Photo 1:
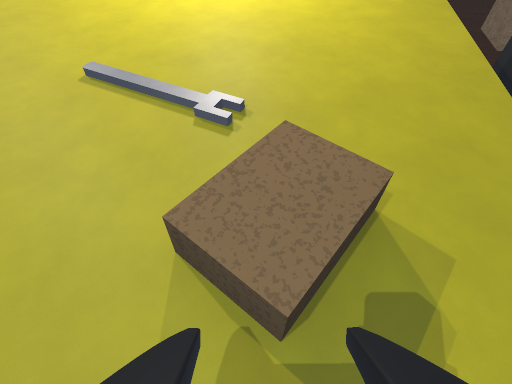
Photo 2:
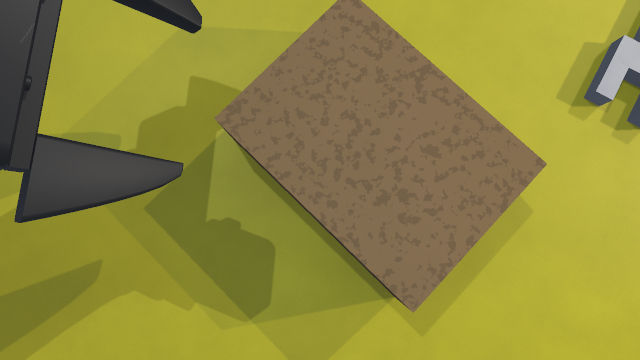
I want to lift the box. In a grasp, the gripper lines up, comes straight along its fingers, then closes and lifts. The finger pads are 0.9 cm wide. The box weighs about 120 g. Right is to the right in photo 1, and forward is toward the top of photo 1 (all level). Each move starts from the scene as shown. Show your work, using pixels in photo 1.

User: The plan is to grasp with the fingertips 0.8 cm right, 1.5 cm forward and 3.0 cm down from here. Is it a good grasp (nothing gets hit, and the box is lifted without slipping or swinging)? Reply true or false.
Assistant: Open fingertips: [224, 323] and [341, 322]
Their height above the table: 1.9 cm
Way in: clear.
The fingers overlap it by 1.0 cm from their tips.
They meet a corner or a slope.
That's too steep for friction to hold.
Answer: false

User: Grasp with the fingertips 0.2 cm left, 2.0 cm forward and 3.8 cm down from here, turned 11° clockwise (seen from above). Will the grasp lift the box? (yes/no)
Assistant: Open fingertips: [211, 307] and [320, 328]
Their height above the table: 1.1 cm
Way in: clear.
The fingers overlap it by 1.5 cm from their tips.
They meet a corner or a slope.
That's too steep for friction to hold.
Answer: no
